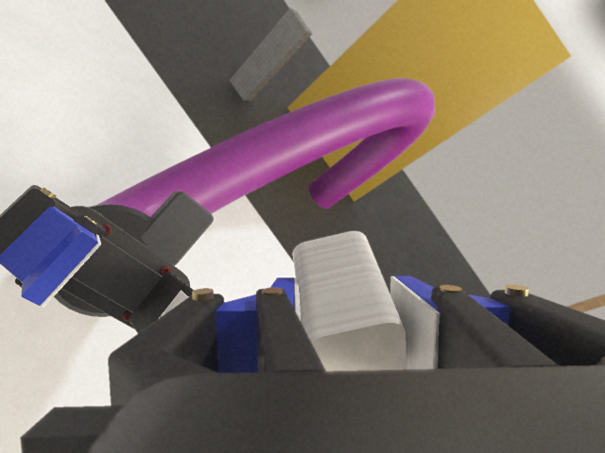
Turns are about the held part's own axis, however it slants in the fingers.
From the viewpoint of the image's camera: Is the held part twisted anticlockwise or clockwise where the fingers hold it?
Anticlockwise
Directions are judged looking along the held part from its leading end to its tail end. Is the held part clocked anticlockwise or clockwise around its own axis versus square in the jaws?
Clockwise
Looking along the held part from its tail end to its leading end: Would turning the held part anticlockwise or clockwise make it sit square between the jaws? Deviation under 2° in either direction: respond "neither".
Clockwise
